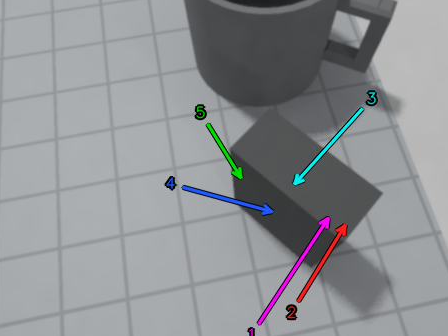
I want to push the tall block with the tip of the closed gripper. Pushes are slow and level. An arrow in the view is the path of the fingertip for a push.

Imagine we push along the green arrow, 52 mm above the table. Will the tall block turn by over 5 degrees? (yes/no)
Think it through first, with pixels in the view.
The push goes from [208, 124] to [240, 177].
In the view, it goes mostly down.
The center of mass is at [293, 198]. Projected to the push's height, it's at [297, 188].
The push's line passes left of the center of mass.
Pushing down, left of the center of mass, turns it counterclockwise.
Answer: yes
